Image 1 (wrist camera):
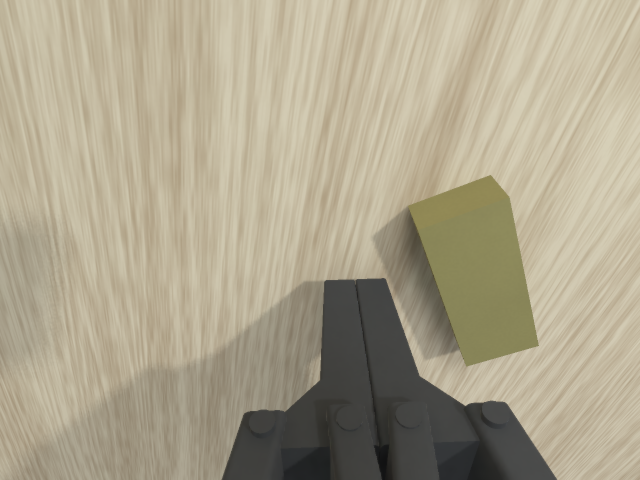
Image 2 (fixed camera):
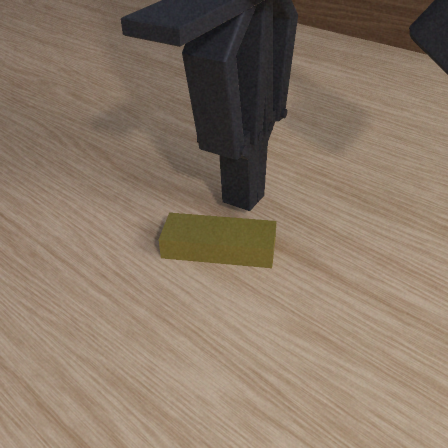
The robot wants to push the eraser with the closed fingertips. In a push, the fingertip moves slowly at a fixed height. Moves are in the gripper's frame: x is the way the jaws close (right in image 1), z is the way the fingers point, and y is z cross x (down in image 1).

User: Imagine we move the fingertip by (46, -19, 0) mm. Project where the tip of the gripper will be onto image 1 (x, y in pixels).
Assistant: (544, 239)

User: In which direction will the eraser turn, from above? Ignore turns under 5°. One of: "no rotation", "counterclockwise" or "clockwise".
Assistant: clockwise
